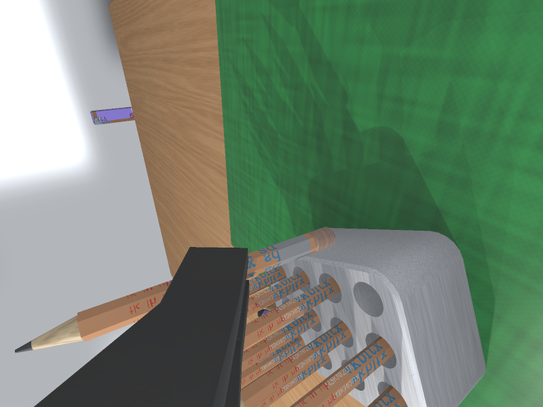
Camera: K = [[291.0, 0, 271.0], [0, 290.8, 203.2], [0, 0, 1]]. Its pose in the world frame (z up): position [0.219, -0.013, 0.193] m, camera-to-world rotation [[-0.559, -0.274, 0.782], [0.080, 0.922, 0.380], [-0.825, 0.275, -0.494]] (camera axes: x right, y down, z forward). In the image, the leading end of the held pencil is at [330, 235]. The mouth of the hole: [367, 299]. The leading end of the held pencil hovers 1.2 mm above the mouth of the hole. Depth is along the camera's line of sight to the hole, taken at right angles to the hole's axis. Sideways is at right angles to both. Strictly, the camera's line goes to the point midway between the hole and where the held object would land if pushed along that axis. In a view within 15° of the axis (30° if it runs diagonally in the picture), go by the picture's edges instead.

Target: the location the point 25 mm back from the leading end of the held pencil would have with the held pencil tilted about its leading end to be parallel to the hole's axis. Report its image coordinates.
[278, 259]
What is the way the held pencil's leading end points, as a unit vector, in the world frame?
[-0.05, 0.03, -1.00]
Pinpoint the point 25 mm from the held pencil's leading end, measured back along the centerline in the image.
[276, 255]
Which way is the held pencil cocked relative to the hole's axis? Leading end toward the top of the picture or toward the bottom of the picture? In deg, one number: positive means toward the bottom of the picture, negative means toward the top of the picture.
3
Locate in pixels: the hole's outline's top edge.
[357, 282]
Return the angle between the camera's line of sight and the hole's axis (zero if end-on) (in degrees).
52
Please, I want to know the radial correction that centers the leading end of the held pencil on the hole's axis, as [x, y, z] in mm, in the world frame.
[-18.2, 20.0, 0.0]
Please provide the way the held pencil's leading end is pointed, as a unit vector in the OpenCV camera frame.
[0.86, -0.23, 0.46]
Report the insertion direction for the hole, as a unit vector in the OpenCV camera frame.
[0.83, -0.27, 0.49]
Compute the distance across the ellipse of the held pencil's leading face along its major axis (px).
15
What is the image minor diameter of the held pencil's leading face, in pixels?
9
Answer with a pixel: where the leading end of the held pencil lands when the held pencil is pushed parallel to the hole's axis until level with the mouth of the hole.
[332, 234]
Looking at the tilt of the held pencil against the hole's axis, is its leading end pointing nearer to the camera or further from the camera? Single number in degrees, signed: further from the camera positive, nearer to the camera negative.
-1
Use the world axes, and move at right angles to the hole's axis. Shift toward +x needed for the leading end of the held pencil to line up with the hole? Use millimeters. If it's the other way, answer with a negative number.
-18.2
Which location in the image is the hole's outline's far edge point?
[357, 302]
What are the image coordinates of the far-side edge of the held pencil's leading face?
[326, 238]
